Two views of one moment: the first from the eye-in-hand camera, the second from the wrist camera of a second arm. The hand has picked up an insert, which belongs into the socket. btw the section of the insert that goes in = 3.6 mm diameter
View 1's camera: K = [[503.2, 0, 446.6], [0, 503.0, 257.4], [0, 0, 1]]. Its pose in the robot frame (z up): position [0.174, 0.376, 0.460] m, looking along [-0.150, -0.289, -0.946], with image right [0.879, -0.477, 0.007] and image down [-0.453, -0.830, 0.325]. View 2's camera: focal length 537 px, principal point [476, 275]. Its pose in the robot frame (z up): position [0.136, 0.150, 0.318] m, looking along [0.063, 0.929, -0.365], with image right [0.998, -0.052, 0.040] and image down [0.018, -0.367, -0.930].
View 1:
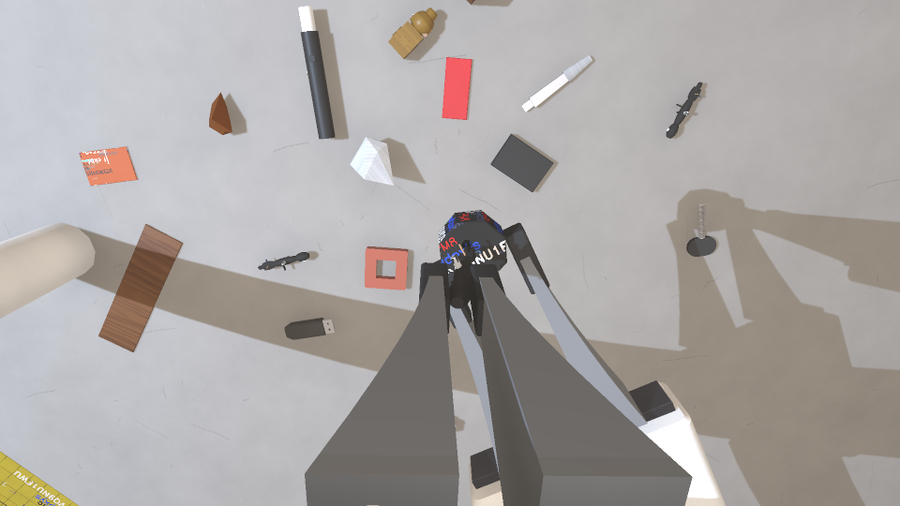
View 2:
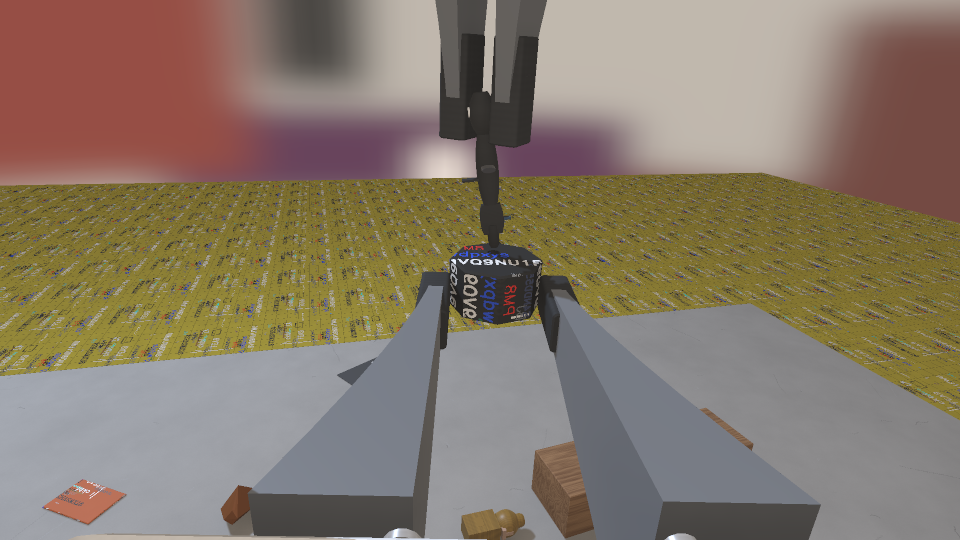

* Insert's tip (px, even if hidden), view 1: [468, 248]
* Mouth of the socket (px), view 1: [466, 244]
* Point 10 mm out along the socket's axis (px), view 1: [468, 252]
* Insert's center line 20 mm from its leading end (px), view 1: [464, 268]
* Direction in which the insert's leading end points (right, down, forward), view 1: [0.11, -0.38, 0.92]
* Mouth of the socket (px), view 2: [493, 252]
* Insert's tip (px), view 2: [494, 246]
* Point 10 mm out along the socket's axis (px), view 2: [495, 223]
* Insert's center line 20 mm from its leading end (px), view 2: [488, 186]
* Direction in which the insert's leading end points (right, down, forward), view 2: [0.10, 0.93, 0.37]
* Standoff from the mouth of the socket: 2 mm
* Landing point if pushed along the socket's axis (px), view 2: [493, 253]
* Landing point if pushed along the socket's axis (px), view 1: [468, 246]
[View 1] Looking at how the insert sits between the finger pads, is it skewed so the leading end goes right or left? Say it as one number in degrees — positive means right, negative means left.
8
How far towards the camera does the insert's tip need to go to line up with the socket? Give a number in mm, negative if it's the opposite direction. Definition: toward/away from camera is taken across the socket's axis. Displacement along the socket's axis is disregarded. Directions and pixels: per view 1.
1
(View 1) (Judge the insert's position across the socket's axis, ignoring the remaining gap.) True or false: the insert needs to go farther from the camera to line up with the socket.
False
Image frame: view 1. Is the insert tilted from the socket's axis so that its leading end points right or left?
Right
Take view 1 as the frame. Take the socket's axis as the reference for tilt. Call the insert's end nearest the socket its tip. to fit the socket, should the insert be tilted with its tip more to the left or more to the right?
left
